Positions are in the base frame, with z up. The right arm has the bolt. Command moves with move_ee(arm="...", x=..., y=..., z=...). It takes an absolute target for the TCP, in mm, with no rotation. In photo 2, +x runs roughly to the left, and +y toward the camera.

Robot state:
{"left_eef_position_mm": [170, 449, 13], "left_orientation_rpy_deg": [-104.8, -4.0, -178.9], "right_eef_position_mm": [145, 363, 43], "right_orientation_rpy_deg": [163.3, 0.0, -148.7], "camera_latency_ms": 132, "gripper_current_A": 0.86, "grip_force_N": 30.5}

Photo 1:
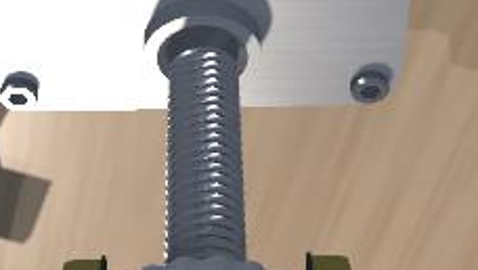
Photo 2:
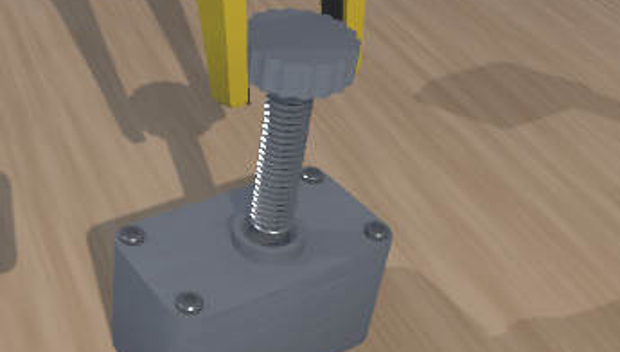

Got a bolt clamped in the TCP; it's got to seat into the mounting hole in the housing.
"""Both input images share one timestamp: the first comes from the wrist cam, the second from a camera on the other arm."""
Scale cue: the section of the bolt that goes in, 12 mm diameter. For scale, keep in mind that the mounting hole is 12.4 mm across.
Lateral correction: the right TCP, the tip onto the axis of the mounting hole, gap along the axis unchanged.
move_ee(arm="right", x=145, y=363, z=43)
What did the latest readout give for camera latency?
132 ms
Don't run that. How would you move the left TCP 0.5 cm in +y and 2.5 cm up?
move_ee(arm="left", x=170, y=454, z=38)
